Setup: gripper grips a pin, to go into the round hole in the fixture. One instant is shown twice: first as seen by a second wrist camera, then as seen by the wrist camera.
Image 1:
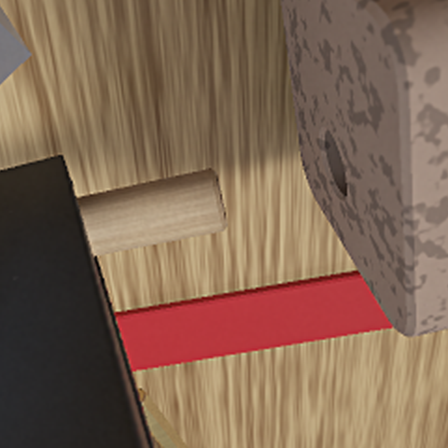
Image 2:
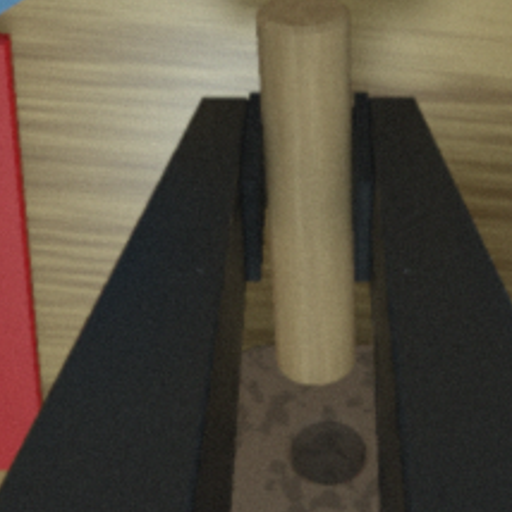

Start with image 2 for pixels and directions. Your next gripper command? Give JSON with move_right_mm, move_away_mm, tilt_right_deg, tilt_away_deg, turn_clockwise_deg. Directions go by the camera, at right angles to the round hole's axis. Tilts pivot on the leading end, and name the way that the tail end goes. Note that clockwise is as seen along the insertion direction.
{"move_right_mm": 2.0, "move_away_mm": -1.1, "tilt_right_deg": 2, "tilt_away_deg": -8, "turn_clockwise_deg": 0}
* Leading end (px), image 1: [221, 198]
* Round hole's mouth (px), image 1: [332, 163]
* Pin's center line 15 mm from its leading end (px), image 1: [146, 214]
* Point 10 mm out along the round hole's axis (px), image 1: [279, 177]
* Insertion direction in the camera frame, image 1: [0.96, -0.26, -0.13]
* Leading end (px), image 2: [316, 361]
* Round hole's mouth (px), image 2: [328, 449]
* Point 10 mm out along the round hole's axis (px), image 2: [328, 411]
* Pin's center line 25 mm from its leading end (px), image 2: [311, 232]
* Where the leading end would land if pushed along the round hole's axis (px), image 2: [316, 443]
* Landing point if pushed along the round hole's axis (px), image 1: [331, 169]

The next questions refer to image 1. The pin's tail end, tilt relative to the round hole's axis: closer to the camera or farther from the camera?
Farther
